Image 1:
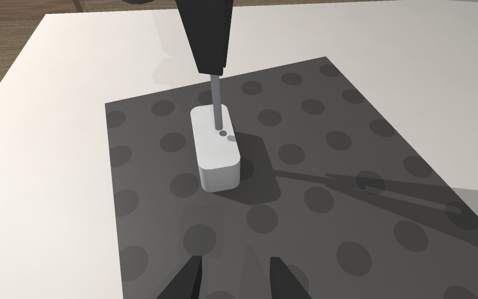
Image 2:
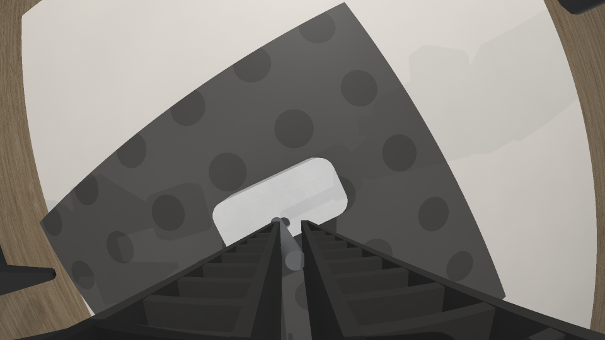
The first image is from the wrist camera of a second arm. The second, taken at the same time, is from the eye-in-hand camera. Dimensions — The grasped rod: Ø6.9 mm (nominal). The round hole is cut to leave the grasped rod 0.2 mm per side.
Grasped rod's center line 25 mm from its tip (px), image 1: [217, 104]

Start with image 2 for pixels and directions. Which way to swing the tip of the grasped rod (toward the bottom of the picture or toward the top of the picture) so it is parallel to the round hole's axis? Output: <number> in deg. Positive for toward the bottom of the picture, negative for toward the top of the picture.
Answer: -3.1
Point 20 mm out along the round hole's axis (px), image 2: [283, 232]

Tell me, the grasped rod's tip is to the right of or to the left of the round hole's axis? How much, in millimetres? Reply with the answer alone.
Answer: Left, 3.8 mm

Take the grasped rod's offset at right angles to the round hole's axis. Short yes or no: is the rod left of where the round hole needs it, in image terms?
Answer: Yes
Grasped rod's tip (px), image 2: [276, 223]
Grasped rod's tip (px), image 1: [219, 127]
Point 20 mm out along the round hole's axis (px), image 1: [222, 117]
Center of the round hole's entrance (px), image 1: [223, 133]
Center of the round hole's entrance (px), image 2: [283, 223]
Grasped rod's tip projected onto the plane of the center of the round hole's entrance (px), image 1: [219, 135]
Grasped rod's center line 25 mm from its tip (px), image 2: [281, 231]

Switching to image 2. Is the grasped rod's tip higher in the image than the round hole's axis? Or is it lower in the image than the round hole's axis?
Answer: Higher

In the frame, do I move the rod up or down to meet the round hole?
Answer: down
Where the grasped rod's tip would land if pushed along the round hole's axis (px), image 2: [277, 219]

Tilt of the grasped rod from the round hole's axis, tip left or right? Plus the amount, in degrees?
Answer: Left, 6.8 degrees

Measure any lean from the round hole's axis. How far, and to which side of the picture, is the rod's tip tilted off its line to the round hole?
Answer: 6.8° to the left
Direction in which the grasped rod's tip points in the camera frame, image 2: [-0.18, 0.01, 0.98]

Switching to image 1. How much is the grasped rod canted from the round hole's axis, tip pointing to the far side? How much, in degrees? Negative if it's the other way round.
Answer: -7.5

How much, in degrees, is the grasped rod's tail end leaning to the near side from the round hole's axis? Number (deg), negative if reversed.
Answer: -7.5
